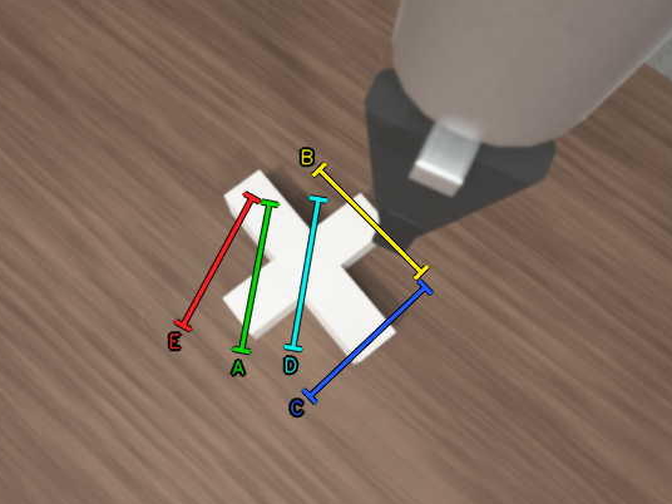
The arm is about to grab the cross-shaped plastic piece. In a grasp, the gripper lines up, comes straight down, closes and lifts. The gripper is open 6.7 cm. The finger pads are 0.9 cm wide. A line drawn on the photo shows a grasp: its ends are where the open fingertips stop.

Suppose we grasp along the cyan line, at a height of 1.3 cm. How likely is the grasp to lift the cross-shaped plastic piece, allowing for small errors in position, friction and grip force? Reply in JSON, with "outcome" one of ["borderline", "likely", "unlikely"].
{"outcome": "likely"}
